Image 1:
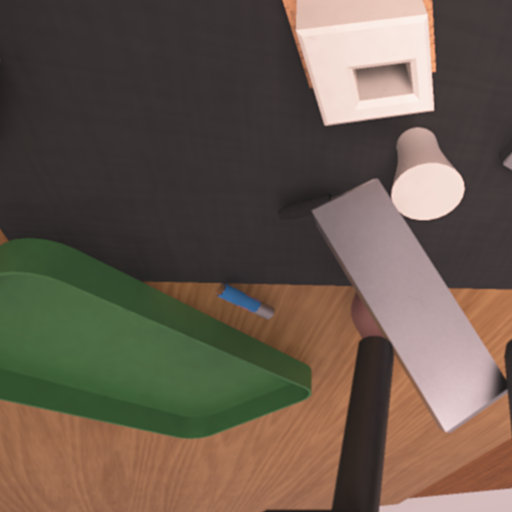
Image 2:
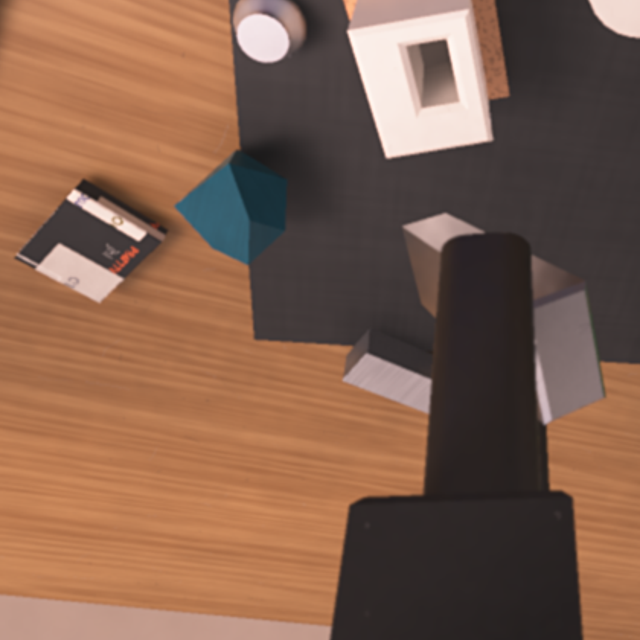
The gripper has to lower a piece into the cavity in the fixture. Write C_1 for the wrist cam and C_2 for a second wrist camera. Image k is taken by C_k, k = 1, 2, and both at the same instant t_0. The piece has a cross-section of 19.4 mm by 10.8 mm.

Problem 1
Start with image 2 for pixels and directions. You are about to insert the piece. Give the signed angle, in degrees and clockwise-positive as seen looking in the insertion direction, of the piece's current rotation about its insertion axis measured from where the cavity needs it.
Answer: +3°
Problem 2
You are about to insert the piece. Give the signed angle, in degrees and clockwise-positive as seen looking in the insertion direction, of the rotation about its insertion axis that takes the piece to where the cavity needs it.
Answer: -3°
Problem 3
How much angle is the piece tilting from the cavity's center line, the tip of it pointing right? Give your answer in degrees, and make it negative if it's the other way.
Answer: -17
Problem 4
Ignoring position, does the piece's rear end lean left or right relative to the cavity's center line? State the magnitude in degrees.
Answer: 17 degrees right
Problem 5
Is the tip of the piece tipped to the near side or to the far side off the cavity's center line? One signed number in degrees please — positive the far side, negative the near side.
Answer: 28
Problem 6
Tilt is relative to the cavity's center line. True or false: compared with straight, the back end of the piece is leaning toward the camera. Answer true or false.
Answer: true
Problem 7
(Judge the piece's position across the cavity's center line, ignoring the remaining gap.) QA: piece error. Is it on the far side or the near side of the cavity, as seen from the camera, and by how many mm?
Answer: Far side, 17.1 mm
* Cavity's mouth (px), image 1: (384, 84)
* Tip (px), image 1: (345, 200)
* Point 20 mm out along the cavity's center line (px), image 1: (390, 116)
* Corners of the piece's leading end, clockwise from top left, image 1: (313, 207), (373, 179), (373, 194), (317, 221)
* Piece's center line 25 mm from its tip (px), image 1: (392, 276)
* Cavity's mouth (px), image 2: (433, 77)
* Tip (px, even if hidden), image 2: (432, 257)
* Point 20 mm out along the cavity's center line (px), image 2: (433, 109)
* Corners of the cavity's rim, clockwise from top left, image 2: (405, 48), (447, 41), (460, 105), (421, 111)
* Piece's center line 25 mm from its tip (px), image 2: (469, 284)
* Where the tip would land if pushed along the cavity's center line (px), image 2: (434, 128)
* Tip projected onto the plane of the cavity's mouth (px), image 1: (336, 81)
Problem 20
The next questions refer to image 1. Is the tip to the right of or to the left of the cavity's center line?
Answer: Left
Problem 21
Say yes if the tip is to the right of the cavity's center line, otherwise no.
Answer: No
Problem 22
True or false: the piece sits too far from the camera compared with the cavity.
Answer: False
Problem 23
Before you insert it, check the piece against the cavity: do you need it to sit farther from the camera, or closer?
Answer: Farther
